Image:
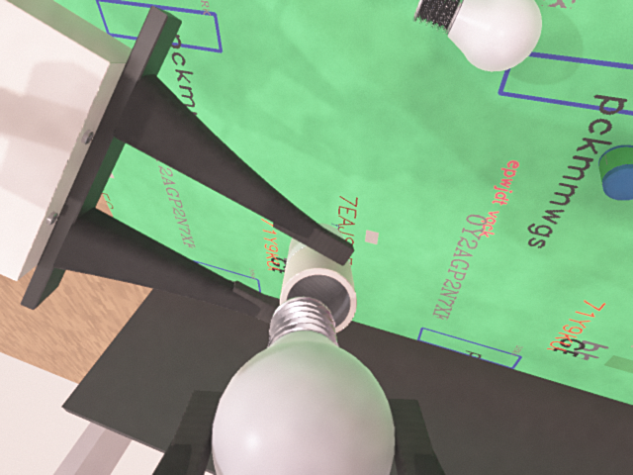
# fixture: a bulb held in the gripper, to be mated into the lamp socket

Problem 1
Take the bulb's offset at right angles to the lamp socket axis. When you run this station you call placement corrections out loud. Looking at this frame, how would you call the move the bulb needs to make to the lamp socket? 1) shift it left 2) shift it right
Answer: 2

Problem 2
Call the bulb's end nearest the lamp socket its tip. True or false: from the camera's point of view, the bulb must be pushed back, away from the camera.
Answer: False

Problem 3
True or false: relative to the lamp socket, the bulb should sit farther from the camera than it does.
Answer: False

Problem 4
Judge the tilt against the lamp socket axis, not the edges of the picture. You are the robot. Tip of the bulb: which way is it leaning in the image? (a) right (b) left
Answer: b

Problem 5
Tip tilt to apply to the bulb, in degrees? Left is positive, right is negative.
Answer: -2°
